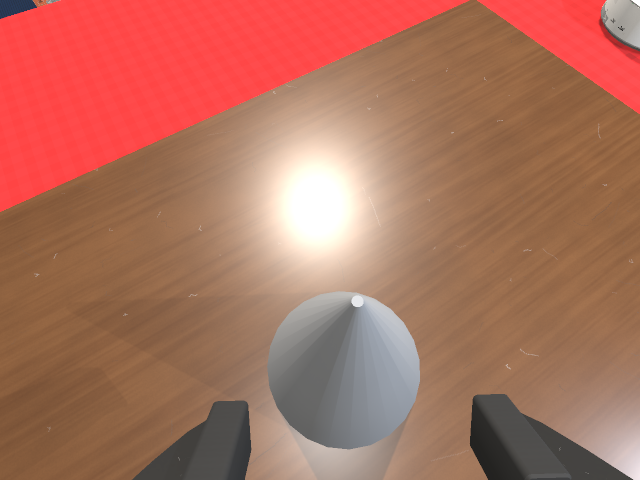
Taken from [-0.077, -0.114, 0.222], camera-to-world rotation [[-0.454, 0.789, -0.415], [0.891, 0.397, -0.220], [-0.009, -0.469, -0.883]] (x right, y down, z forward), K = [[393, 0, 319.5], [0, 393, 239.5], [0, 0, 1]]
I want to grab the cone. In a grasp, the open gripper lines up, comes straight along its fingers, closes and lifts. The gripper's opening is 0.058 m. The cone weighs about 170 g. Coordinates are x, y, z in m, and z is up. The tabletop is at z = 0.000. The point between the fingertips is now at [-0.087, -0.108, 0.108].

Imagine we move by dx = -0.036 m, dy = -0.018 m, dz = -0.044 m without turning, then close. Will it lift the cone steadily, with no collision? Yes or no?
Yes
